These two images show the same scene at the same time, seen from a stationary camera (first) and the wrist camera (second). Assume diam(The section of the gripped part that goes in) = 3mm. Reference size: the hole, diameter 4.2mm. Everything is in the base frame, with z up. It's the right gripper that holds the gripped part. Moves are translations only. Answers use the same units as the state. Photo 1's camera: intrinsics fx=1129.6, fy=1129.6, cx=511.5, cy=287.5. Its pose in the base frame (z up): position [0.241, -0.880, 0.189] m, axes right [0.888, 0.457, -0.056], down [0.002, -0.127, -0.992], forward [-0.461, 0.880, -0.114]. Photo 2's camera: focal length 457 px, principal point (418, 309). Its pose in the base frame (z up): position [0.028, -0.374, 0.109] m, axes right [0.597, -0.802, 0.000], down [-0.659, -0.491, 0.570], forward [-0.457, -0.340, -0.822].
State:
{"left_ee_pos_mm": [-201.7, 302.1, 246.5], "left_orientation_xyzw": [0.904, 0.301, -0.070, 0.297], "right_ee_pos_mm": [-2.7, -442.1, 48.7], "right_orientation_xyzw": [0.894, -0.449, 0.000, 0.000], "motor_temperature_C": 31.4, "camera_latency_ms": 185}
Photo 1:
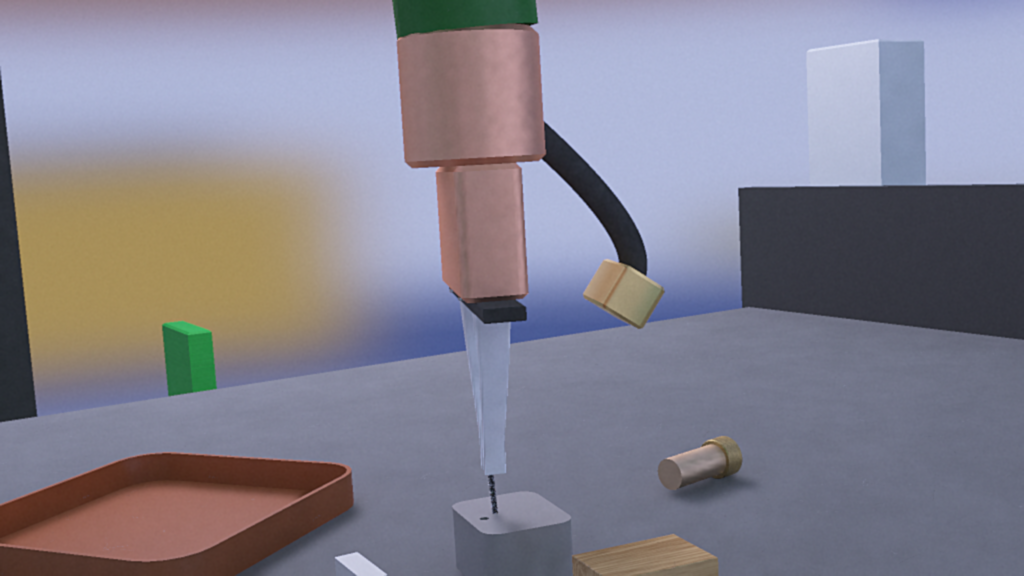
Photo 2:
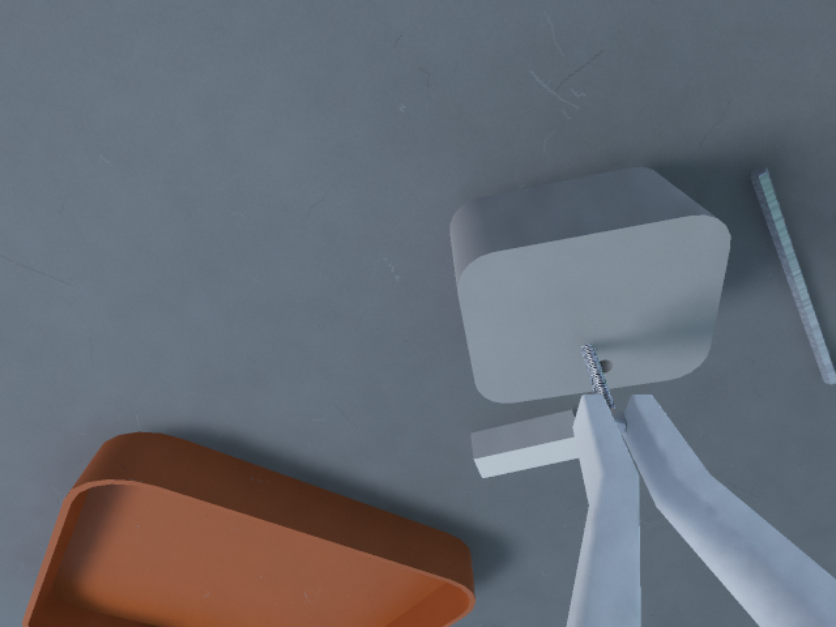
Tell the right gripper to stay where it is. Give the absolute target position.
[-2.7, -442.1, 48.7]

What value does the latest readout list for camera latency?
185 ms
